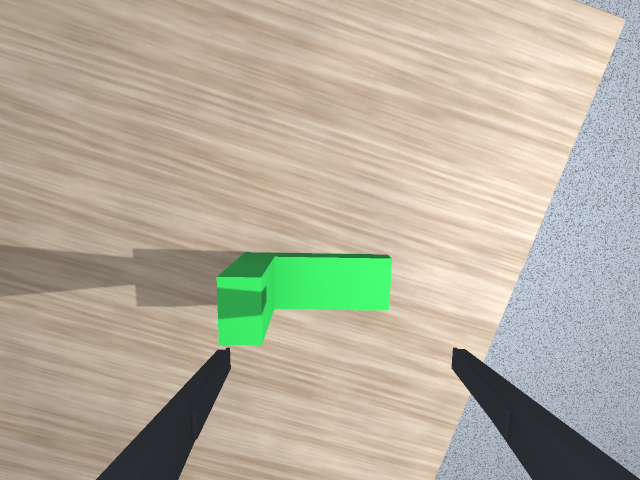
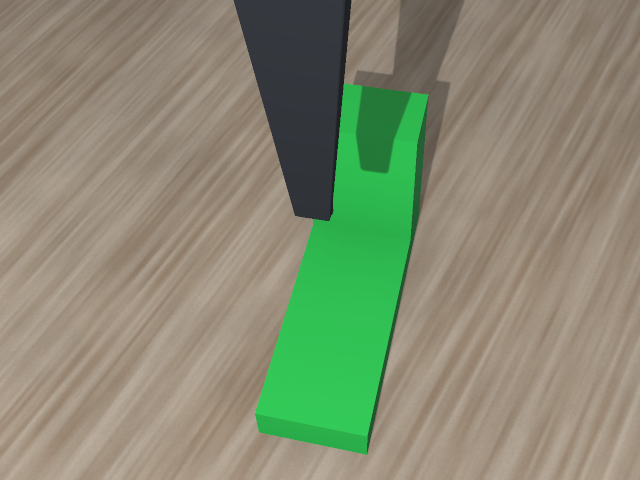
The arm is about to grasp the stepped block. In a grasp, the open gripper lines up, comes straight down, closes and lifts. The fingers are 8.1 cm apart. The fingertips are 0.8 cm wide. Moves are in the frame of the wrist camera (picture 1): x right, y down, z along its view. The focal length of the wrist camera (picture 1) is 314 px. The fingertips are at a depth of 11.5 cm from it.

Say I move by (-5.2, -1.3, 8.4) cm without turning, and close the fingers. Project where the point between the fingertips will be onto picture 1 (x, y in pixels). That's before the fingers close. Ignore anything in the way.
(250, 288)

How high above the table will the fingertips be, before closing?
3.9 cm

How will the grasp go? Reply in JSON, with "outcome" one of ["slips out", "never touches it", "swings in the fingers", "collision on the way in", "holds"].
{"outcome": "holds"}
